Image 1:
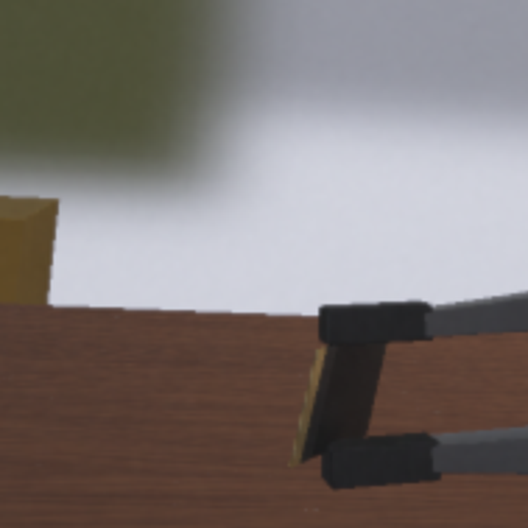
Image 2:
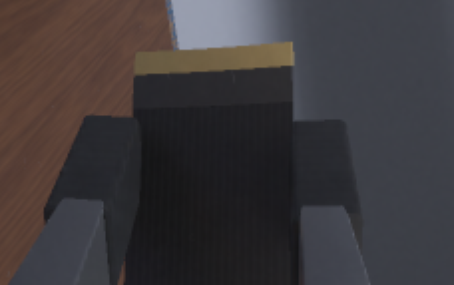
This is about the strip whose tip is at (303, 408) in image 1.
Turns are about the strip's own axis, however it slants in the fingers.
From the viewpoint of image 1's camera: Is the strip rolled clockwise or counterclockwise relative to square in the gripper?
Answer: Clockwise
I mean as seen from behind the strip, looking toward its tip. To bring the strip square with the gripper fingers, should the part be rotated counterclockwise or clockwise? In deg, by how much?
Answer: Clockwise, 17°
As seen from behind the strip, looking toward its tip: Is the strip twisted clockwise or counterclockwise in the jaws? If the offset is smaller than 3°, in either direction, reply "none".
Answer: Counterclockwise
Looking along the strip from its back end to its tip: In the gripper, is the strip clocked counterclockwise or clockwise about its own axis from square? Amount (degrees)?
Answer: Counterclockwise, 17°
